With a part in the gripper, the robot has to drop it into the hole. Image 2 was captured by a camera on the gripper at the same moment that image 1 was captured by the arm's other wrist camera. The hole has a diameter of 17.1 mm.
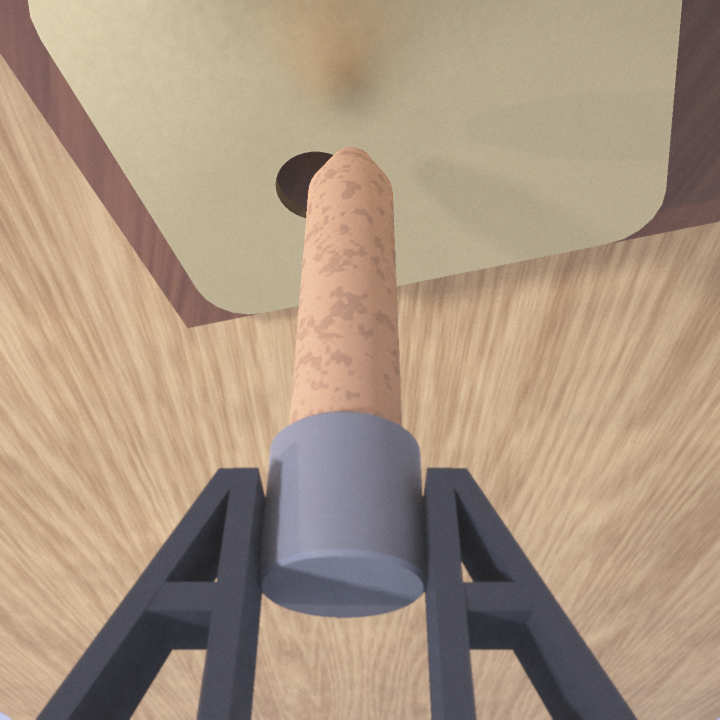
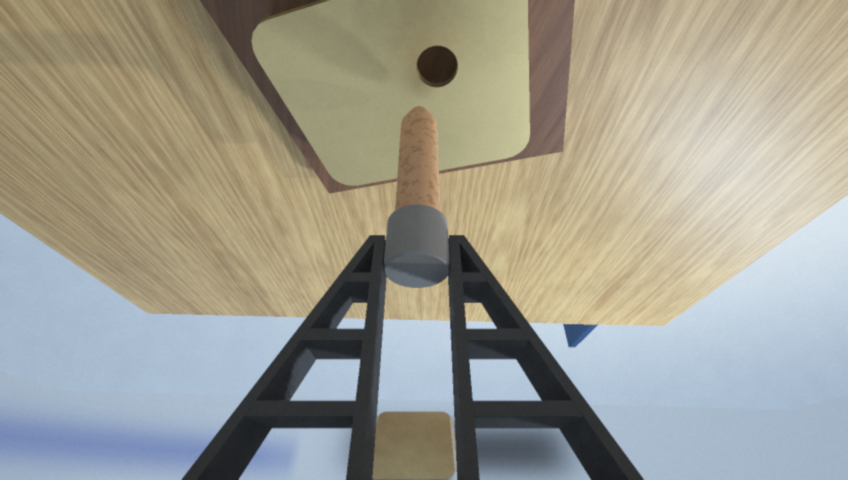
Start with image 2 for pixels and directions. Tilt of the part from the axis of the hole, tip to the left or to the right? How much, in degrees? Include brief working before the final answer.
Tip at (419, 114)
50 mm back along its center line: (417, 199)
If it were straight, that would be at (414, 200)
The difference has a component of 3.5 px to the right
At about 3.01 px/mm, that's 3.5 / 3.01 = 1.2 mm
Its rear end leans asin(1.2 / 50) = 1° that way, so its tip points to the left
So: left, 1 degree
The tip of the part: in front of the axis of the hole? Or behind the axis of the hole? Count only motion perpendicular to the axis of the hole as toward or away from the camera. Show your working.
Image 2: tip at (419, 114), hole at (437, 67)
Image 1: tip at (351, 164), hole at (317, 187)
Let g be the gap along the axis, d the offset away from image 2's camera, and s the offset to the right in image 2
s ≈ -6.9 mm
In image 2 it looks 17.4 mm out along the axis: 0.44 g + 0.9 d + 0.04 s = 17.4
In image 1 it looks -4.3 mm out along the axis: 0.6 g - 0.8 d + 0.05 s = -4.3
Solving: g = 11.9 mm, d = 13.8 mm
So: behind
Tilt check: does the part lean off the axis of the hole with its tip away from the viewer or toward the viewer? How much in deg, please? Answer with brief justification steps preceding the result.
If it were straight, the part would be seen about 33° from end-on
It's seen about 32° from end-on
Its rear end leans 33 - 32 = 1° toward the viewer, so its tip points away from the viewer
So: away, 1 degree
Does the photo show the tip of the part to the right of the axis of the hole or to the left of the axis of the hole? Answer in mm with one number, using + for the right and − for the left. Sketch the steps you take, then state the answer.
Tip at (419, 114), hole at (437, 67)
Gap along the axis ≈ 11.9 mm
Pushed straight in, it lands at (419, 98)
Its miss has a component of 16.1 px to the left
Scale that way ≈ 2.35 px/mm
Offset = 16.1 / 2.35 = 6.9 mm
So: -6.9
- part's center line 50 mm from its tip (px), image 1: (346, 384)
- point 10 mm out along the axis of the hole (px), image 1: (316, 218)
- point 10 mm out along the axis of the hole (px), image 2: (437, 80)
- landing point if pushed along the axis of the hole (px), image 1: (350, 127)
